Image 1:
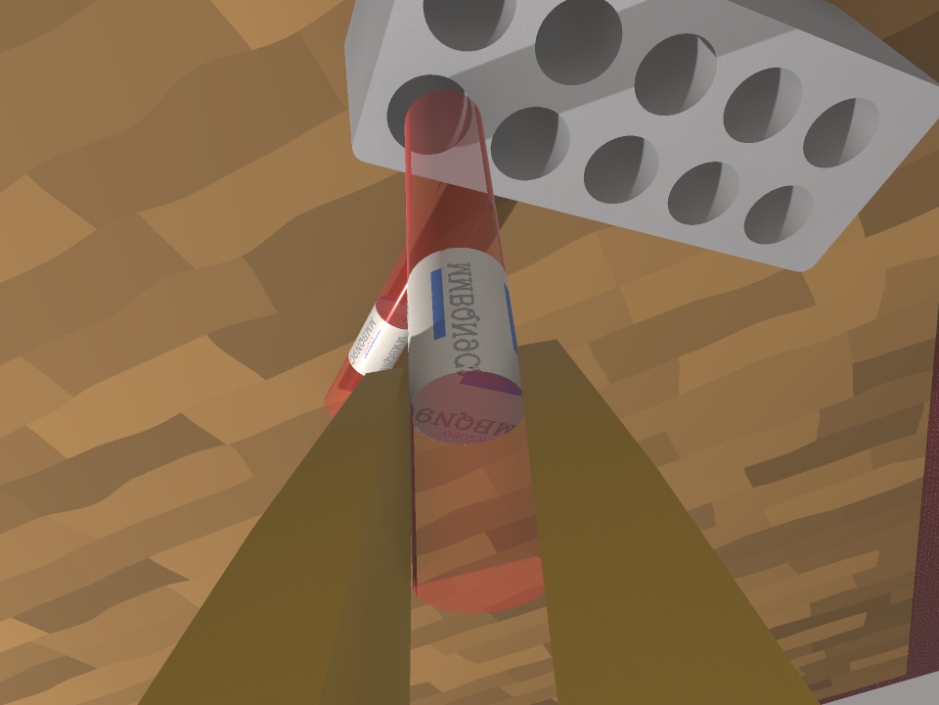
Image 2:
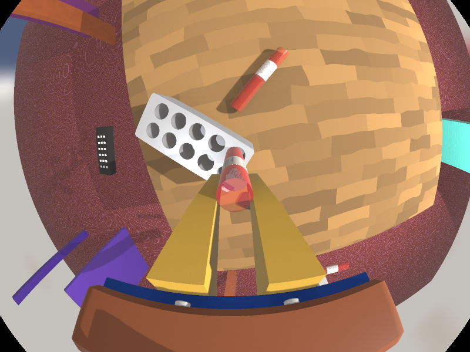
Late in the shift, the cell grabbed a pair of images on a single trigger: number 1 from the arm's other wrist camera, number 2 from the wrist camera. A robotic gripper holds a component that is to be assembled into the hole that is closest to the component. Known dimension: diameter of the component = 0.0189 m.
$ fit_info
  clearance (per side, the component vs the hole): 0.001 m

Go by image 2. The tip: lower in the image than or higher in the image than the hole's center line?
higher
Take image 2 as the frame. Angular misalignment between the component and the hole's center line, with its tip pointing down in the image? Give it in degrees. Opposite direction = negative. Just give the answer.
+0.9
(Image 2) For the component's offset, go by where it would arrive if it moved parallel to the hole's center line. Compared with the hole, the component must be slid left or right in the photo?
Right
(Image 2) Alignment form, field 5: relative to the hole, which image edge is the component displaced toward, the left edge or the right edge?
Left edge
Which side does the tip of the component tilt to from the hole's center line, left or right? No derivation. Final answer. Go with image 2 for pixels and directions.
left
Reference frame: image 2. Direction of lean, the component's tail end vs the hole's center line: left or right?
right
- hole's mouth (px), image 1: (429, 116)
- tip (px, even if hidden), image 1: (443, 124)
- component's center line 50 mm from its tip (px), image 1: (454, 255)
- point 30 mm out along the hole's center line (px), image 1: (445, 182)
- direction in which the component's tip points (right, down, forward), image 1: [-0.07, -0.73, 0.68]
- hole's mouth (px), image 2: (236, 155)
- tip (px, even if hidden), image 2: (234, 154)
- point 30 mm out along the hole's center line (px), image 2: (234, 161)
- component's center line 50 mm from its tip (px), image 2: (234, 164)
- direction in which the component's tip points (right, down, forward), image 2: [-0.01, -0.28, 0.96]
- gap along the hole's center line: 2.7 mm
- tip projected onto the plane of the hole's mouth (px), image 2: (234, 154)
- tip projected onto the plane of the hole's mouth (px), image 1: (442, 119)
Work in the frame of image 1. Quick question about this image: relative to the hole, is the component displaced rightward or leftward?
It's displaced rightward.
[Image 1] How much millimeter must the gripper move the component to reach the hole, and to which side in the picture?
2.8 mm to the left
